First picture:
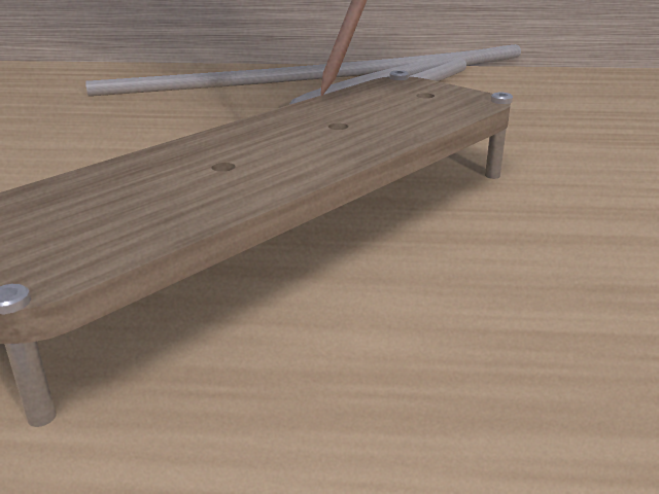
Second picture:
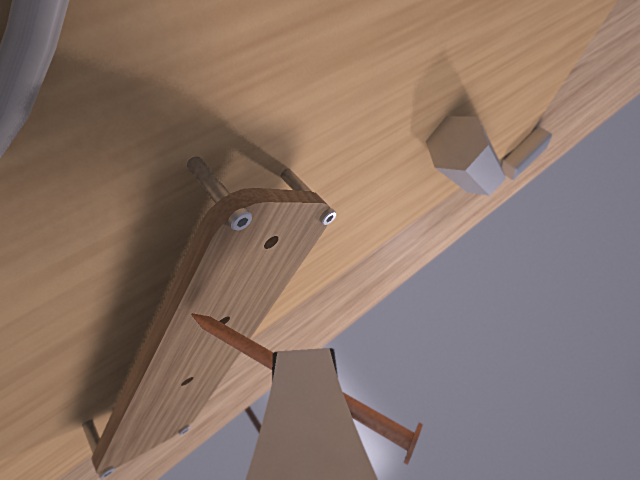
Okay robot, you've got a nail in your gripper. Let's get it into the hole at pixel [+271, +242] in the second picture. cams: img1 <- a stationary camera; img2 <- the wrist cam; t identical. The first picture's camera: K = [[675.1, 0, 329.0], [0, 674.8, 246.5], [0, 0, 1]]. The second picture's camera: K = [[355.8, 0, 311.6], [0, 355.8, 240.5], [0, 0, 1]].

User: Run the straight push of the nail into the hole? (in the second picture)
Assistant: No. Tilt the nail's back end 23 deg left and 8 deg away from the camera, pivoting on its tip. Move the nail 34 mm right and 5 mm towards the camera. Then guide it straight in.
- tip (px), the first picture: [321, 95]
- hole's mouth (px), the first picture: [425, 95]
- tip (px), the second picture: [191, 314]
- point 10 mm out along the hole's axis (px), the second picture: [289, 263]
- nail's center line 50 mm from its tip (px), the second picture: [328, 393]
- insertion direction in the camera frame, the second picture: [-0.61, -0.67, 0.42]
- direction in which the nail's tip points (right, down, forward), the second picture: [-0.85, -0.33, 0.41]
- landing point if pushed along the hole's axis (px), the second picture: [189, 309]
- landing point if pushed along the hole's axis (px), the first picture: [321, 101]
